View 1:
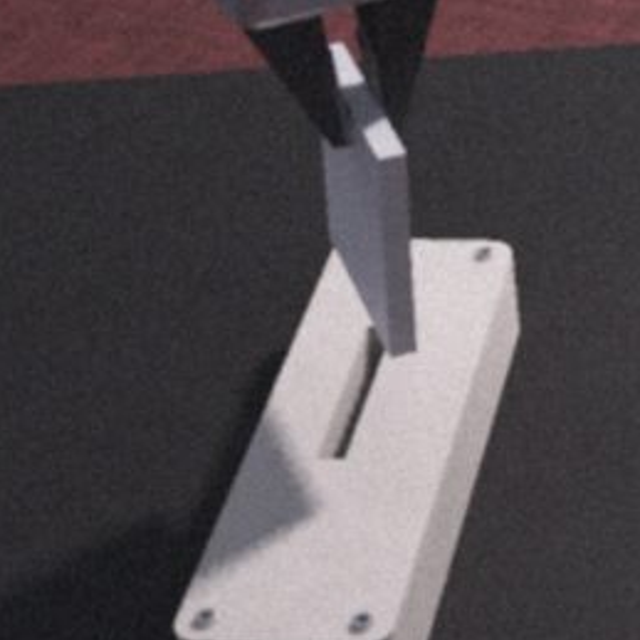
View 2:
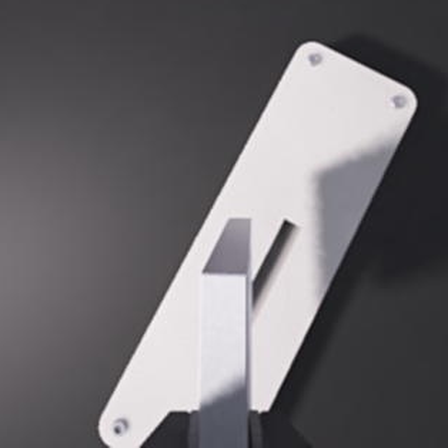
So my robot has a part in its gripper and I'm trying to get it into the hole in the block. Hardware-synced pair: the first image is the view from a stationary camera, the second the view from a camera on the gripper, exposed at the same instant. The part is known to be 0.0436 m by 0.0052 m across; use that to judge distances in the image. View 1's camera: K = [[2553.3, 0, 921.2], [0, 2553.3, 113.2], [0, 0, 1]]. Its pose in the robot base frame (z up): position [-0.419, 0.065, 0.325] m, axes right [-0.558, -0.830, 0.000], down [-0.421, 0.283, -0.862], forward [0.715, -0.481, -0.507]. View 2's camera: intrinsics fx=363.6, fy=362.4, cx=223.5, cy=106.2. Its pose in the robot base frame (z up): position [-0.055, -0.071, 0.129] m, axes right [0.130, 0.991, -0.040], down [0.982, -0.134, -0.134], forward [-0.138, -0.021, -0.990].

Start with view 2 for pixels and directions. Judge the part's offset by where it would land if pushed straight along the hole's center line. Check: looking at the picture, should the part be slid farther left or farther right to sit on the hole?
Farther right
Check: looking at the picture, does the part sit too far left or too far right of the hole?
Too far left
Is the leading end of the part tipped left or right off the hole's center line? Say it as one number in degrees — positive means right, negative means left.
3
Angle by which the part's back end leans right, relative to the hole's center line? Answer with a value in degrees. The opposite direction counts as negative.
-3
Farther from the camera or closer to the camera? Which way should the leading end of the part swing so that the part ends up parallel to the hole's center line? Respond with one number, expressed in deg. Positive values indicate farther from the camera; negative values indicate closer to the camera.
-2
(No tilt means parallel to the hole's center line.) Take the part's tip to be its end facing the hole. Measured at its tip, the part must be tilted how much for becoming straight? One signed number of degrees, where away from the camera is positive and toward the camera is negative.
-2°
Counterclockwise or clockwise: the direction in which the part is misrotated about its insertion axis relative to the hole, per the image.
counterclockwise
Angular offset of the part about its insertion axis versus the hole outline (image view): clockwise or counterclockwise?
counterclockwise
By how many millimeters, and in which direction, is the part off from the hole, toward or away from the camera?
3.0 mm toward the camera
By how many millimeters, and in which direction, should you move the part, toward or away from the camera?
3.0 mm away from the camera
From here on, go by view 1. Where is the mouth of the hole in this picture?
(356, 390)
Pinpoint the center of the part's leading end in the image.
(372, 294)
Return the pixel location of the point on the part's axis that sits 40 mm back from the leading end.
(360, 117)
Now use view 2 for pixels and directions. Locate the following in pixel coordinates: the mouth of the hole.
(257, 293)
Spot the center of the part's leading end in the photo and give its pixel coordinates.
(239, 319)
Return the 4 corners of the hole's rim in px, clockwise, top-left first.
(284, 218), (302, 227), (229, 372), (211, 361)
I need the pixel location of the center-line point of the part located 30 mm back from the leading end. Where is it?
(230, 409)
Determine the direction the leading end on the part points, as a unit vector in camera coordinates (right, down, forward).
[0.09, 0.16, 0.98]
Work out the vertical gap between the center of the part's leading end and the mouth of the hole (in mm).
23.1 mm
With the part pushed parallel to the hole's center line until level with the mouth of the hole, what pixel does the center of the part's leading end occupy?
(239, 283)
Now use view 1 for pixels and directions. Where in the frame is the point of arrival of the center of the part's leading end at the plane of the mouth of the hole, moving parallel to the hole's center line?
(385, 390)
